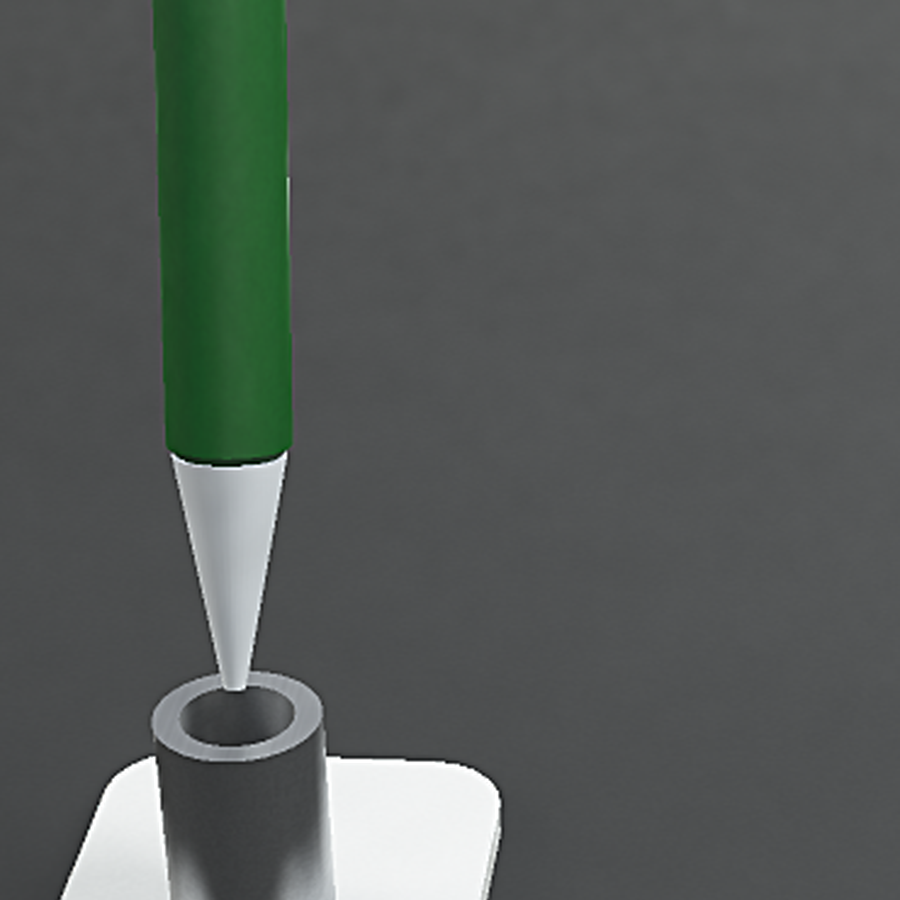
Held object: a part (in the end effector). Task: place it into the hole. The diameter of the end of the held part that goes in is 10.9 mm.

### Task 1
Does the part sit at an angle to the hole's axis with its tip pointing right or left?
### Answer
Left
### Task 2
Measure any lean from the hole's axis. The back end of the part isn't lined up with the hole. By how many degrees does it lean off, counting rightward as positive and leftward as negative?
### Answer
+4°
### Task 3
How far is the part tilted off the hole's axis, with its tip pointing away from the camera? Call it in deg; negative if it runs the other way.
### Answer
-13
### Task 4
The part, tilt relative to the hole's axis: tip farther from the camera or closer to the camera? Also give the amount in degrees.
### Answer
Closer, 13 degrees
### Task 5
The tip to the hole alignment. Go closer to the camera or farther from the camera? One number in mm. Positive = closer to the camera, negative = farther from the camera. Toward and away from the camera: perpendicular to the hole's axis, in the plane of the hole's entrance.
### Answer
0.0
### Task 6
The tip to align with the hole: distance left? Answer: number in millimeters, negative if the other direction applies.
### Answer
0.0
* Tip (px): [234, 687]
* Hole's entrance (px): [237, 715]
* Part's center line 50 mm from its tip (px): [223, 174]
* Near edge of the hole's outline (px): [240, 746]
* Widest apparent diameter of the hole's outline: 116 px
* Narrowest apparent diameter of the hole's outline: 61 px
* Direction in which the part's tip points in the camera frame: [-0.02, 0.95, 0.32]
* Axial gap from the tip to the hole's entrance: 3.2 mm
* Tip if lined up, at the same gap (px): [234, 687]
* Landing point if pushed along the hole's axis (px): [237, 715]
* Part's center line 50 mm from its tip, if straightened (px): [192, 210]
